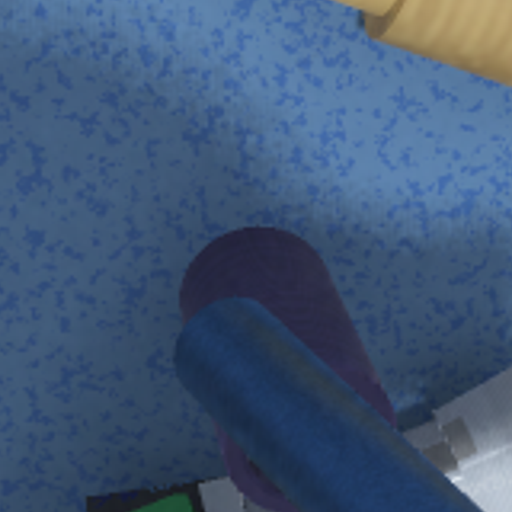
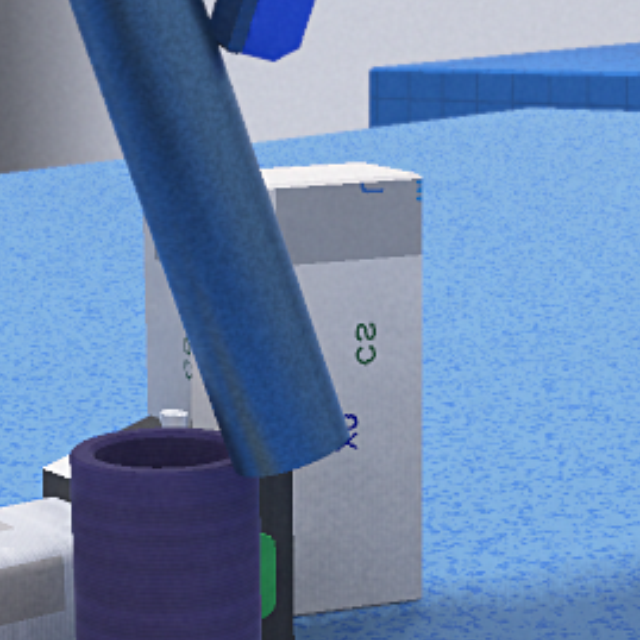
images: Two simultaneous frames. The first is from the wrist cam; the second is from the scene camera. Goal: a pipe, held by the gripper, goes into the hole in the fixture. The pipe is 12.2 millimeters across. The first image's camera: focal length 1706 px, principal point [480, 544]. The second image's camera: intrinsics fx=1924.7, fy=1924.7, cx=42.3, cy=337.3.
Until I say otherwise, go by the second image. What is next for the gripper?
Swing the pipe's back end 18 deg right and 3 deg farther from the camera, pivoting on its tip. Move the pipe 13 mm left and 10 mm farther from the camera. Then slide it straight in.
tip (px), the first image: [226, 349]
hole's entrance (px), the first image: [311, 442]
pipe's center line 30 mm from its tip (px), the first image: [365, 488]
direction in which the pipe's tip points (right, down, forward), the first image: [-0.54, -0.52, 0.66]
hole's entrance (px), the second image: [163, 448]
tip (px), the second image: [291, 451]
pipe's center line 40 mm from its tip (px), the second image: [162, 75]
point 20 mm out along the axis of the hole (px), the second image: [159, 263]
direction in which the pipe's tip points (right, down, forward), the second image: [0.34, 0.92, 0.20]
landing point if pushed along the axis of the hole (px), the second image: [291, 471]
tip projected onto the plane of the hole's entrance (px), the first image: [223, 340]

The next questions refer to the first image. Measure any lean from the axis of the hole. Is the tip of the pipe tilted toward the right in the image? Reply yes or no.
no

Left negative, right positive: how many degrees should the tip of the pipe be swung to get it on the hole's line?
16°
